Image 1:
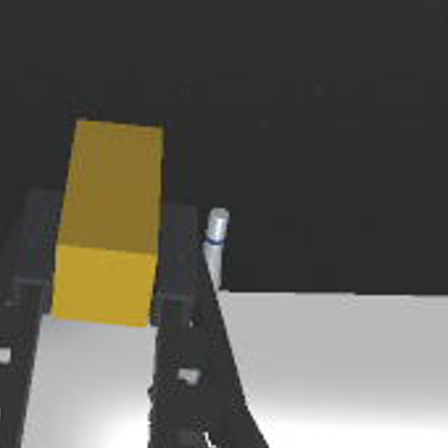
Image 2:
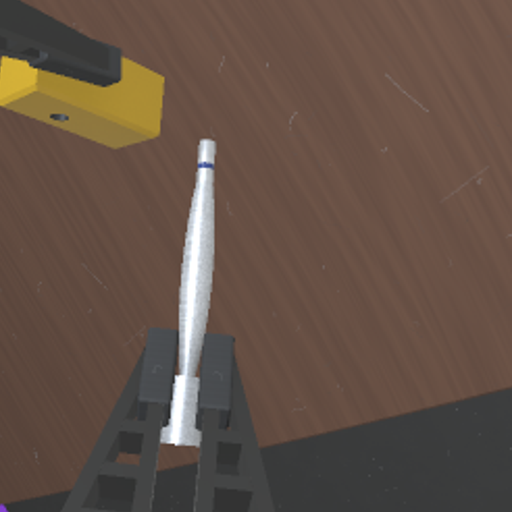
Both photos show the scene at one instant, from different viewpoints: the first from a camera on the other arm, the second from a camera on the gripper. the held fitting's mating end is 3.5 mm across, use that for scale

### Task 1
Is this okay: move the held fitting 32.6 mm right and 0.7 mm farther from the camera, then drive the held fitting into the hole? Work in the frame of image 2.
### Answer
No. That move goes the wrong way. Shift the held fitting 32.6 mm left and 0.7 mm farther from the camera. Then push it straight in.
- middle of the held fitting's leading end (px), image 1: [219, 213]
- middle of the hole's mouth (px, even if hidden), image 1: [96, 272]
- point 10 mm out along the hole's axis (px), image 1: [92, 315]
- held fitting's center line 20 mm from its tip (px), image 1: [204, 291]
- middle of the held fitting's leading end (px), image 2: [207, 142]
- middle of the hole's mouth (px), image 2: [59, 117]
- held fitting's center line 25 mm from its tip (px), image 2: [198, 252]
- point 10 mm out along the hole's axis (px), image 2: [54, 159]
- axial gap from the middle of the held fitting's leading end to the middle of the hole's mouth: 2.7 mm
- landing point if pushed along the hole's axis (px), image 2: [208, 131]
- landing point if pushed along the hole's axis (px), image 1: [221, 201]
